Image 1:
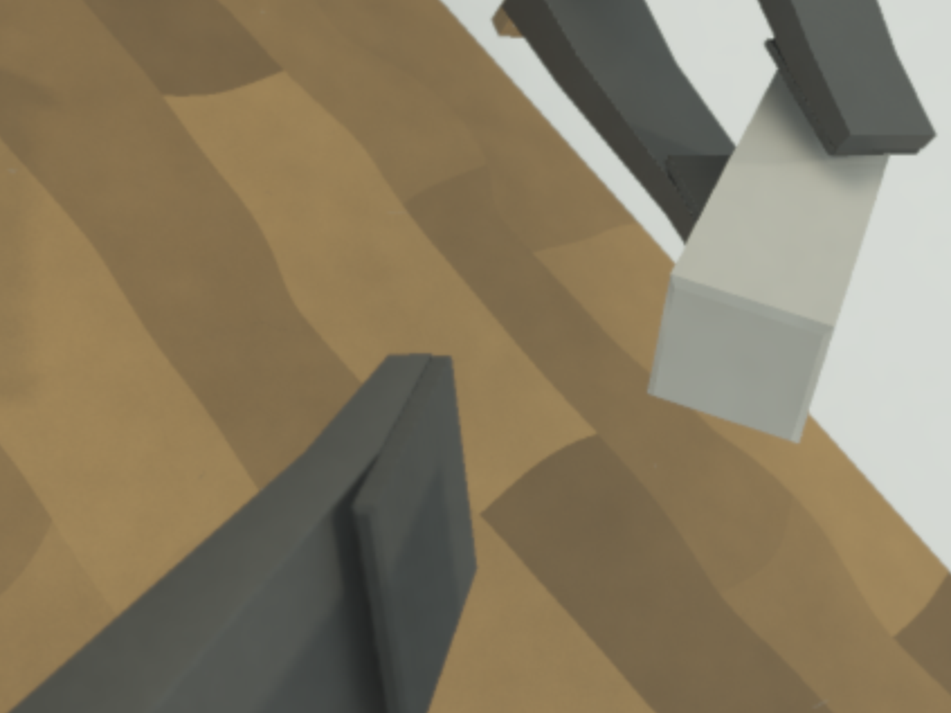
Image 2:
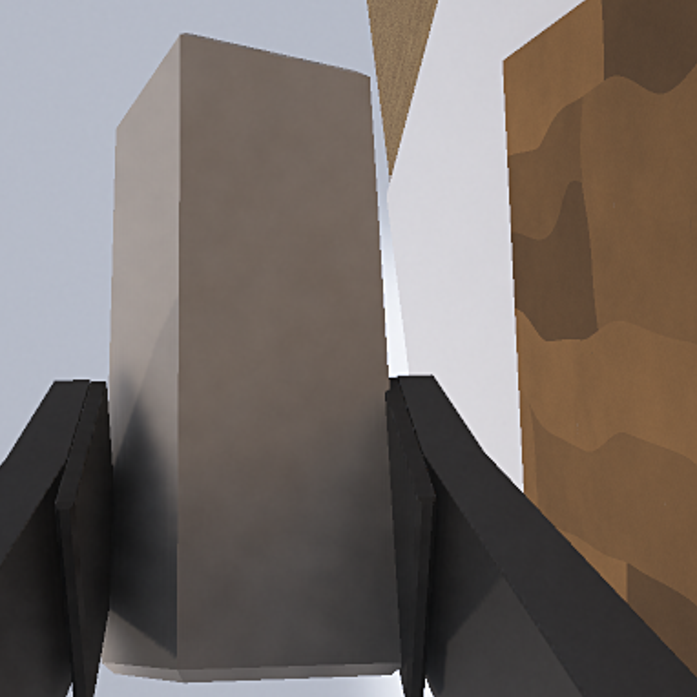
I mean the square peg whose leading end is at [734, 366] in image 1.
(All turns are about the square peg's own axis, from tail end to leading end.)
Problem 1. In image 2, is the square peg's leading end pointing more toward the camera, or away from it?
away

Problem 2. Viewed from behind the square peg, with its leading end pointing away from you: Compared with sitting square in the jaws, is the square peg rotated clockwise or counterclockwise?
clockwise

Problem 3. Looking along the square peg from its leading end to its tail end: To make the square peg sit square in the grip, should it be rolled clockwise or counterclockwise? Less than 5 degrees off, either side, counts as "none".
clockwise
